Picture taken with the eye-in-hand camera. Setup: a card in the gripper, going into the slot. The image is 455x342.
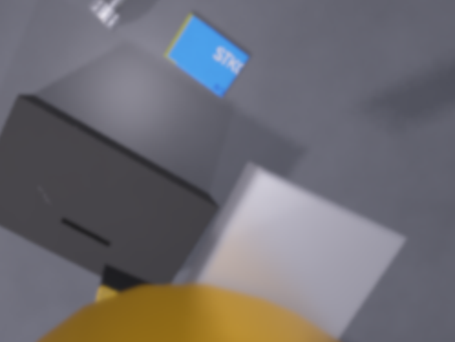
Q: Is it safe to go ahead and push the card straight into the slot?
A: No. Turn the card 4.4 degrees clockwise, as seen from its back end. Shift the card 21.8 mm left and 1.5 mm toward the camera. Then slide it straight in.
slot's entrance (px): [86, 232]
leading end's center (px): [134, 278]
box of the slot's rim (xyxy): [60, 217, 111, 247]
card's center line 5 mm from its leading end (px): [133, 284]
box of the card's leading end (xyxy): [102, 263, 164, 293]
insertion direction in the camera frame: [0.00, -0.32, 0.95]
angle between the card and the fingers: 1.5 degrees
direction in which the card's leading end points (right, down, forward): [0.01, -0.33, 0.94]

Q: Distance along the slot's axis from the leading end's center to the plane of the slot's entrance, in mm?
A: Can't tell exactly at this size: about 25 to 47 mm. A closer look would settle it.
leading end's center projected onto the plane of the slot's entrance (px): [133, 242]
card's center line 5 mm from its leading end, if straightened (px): [134, 283]
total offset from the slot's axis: 21.9 mm
